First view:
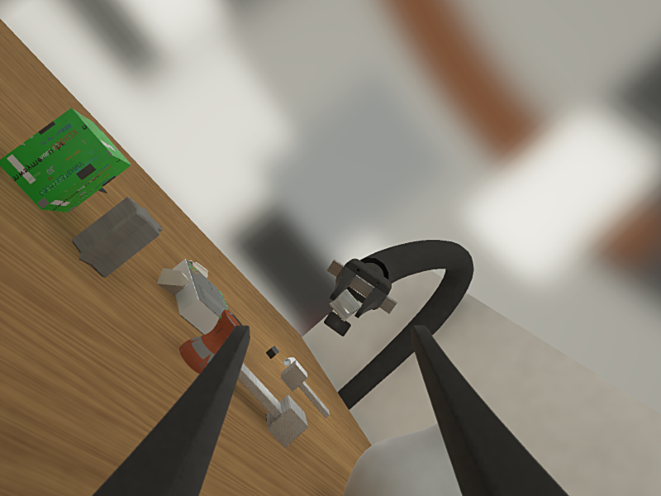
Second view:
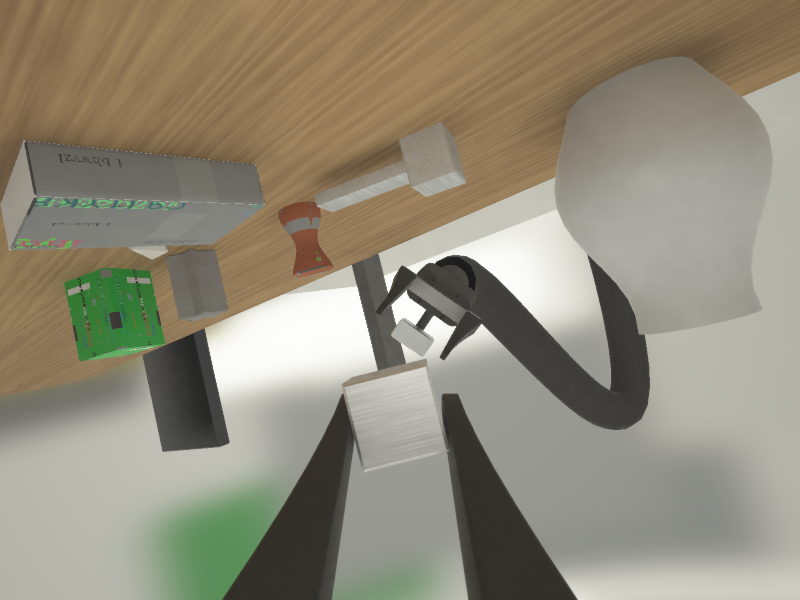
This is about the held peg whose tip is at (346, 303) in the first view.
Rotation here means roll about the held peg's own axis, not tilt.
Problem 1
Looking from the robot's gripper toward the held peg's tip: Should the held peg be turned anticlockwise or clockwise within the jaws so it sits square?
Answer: Clockwise

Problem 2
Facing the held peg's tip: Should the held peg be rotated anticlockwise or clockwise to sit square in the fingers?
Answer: Anticlockwise

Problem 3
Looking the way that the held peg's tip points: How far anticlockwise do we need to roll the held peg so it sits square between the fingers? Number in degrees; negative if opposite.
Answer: -14

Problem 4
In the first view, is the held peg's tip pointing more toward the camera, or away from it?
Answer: Toward
